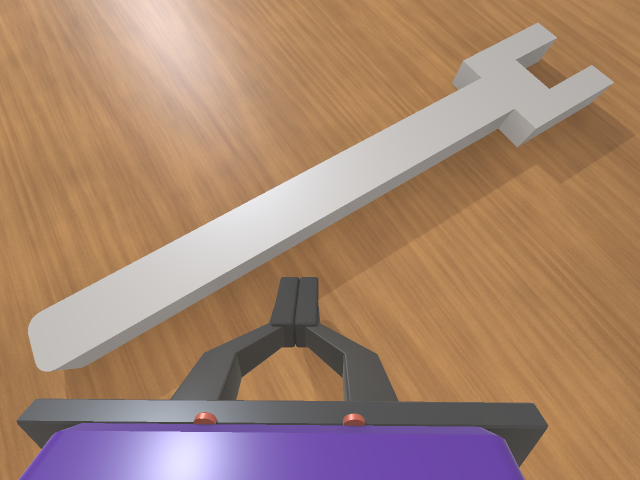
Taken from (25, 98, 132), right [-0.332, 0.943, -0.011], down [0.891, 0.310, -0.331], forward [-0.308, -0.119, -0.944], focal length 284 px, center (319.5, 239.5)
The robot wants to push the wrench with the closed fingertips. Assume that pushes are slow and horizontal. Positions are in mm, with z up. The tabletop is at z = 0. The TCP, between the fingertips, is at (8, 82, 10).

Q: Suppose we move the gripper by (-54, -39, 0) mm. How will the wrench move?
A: It slides, and turns clockwise by about 20° (seen from above).
